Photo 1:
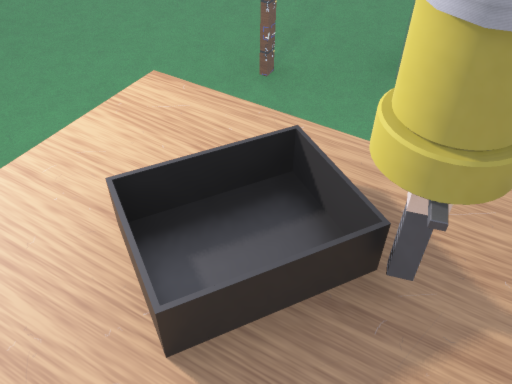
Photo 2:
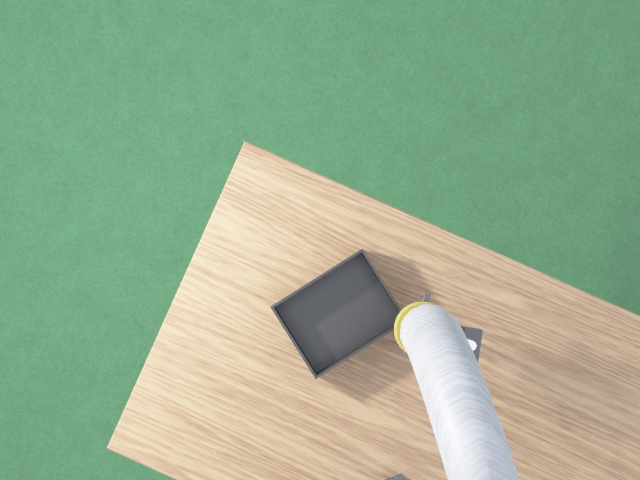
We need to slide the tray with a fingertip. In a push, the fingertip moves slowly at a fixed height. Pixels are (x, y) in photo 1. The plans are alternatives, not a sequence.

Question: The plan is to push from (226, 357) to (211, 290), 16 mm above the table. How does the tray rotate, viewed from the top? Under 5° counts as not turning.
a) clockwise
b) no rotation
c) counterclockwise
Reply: a

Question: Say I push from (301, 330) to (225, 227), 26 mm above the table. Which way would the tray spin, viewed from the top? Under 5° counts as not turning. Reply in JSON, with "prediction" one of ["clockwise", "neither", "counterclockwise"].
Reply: {"prediction": "clockwise"}

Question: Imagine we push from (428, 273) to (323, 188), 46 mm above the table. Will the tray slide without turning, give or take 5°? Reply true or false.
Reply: false

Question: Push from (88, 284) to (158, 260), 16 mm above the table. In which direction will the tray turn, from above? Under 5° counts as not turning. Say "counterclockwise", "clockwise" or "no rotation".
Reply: no rotation

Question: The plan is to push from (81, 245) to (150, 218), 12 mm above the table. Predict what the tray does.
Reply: It slides, and turns clockwise by about 10° (seen from above).

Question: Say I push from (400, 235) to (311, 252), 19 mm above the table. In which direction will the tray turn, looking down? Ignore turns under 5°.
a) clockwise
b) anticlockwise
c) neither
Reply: a

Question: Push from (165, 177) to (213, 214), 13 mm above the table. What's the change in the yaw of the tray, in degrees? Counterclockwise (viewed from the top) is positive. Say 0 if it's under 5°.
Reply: 0

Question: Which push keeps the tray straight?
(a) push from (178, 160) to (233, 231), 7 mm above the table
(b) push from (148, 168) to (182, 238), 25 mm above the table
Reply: (a)

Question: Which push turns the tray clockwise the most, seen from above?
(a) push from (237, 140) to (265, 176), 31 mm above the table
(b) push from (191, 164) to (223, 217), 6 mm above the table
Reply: (a)

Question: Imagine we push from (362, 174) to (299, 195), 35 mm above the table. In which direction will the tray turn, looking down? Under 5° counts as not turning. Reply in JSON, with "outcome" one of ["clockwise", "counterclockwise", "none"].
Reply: {"outcome": "none"}

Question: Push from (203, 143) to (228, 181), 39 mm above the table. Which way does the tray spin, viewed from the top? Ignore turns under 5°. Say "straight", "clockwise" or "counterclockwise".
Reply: straight

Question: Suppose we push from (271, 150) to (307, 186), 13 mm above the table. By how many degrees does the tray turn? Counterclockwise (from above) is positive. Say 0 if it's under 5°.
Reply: -19

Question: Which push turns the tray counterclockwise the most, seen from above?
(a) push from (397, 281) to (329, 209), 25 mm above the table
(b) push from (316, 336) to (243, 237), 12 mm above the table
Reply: (a)
